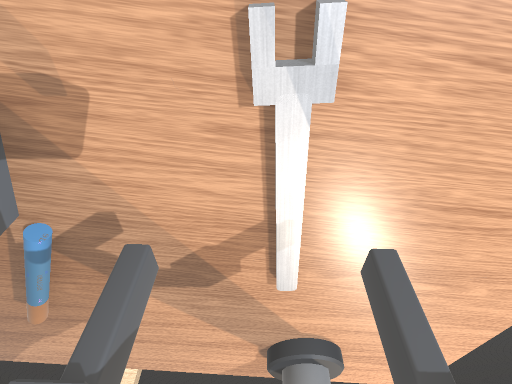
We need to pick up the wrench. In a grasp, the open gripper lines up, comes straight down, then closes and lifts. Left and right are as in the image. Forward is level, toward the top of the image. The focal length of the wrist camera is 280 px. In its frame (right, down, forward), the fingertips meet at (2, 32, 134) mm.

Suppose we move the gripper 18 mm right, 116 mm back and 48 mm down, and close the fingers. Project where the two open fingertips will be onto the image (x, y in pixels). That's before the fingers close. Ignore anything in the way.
(222, 292) and (336, 294)

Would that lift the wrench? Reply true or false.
false

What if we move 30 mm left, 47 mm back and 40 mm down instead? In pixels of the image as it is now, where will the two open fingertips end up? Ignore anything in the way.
(145, 249) and (287, 252)

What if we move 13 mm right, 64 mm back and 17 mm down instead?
(204, 294) and (353, 298)

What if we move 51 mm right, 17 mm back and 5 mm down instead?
(261, 269) and (450, 273)

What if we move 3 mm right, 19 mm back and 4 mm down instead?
(171, 271) and (358, 275)
